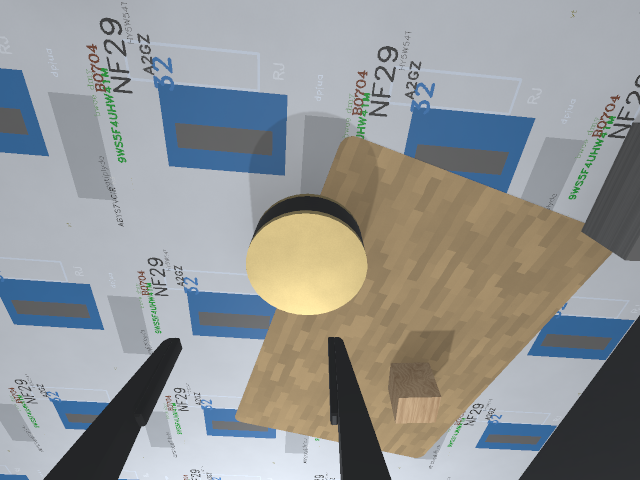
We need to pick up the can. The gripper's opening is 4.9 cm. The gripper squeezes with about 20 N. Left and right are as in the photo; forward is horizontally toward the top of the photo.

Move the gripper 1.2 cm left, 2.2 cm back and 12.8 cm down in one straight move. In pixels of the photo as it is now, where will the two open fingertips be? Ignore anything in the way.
(237, 227) and (306, 226)

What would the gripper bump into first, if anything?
The can

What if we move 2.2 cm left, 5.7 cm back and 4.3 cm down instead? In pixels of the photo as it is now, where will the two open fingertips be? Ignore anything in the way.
(191, 358) and (283, 358)

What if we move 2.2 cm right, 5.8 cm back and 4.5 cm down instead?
(274, 357) and (365, 356)
